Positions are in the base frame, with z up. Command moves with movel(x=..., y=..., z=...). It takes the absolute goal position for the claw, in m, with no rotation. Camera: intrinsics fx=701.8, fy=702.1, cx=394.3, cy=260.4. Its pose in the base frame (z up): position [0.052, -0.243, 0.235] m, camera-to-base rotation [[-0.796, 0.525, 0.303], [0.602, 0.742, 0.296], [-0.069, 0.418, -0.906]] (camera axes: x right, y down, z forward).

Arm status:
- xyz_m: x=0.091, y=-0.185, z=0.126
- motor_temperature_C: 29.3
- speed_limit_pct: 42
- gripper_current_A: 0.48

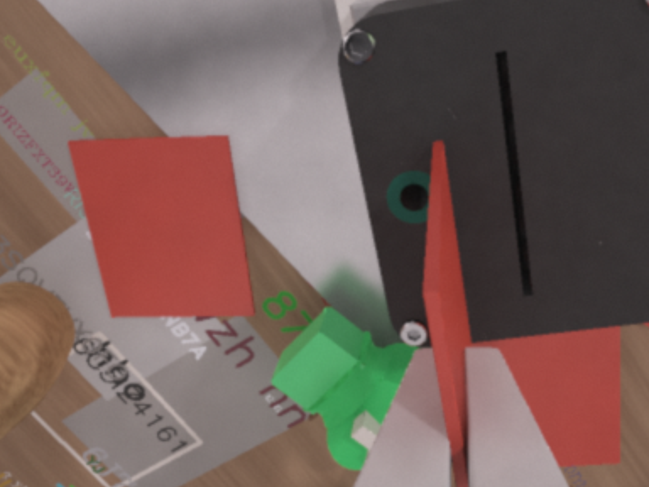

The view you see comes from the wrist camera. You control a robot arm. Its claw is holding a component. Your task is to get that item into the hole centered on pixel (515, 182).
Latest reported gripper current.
0.48 A
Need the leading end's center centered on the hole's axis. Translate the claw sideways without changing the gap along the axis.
movel(x=0.069, y=-0.192, z=0.126)
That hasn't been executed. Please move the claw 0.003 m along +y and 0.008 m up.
movel(x=0.091, y=-0.182, z=0.134)
